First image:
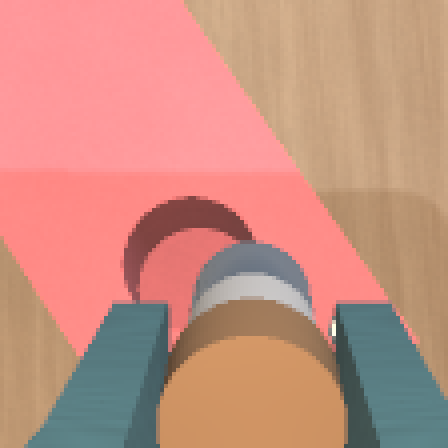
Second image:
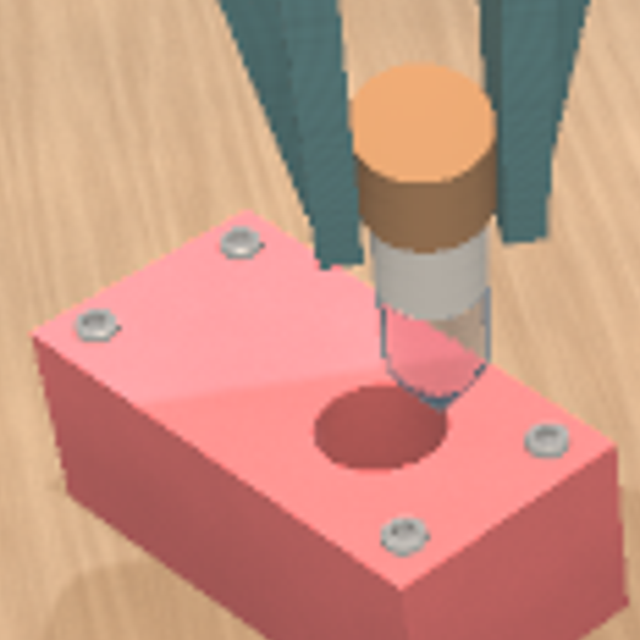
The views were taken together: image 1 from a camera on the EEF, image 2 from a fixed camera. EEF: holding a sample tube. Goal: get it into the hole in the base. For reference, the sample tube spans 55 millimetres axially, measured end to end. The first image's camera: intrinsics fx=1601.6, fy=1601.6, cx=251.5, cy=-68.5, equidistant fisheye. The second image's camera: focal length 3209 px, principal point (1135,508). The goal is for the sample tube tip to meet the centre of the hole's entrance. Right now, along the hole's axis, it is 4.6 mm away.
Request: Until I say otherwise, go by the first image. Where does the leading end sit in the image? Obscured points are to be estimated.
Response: (251,276)
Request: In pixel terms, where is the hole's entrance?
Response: (190,263)
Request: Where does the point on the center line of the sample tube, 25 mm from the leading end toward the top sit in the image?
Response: (251,332)
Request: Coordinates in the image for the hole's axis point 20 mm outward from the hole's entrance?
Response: (182,238)
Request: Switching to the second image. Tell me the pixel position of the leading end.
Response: (440,398)
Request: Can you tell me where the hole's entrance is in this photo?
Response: (381,427)
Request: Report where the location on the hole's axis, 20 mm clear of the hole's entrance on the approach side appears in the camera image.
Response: (362,292)
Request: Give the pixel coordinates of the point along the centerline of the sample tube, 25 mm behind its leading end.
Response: (431,281)
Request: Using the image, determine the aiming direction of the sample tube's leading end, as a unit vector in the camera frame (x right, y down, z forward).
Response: [-0.15, 0.48, 0.87]
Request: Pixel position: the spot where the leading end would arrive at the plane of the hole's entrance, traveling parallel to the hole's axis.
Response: (443,428)
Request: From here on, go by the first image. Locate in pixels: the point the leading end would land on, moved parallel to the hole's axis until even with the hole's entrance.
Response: (252,281)
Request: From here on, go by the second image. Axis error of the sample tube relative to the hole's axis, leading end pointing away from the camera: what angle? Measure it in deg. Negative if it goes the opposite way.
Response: 19
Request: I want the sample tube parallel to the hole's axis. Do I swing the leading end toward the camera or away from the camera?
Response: toward
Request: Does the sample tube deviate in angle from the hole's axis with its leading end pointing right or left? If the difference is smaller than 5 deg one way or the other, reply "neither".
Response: neither
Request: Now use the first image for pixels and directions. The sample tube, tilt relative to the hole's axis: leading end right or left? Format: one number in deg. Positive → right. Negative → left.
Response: 0
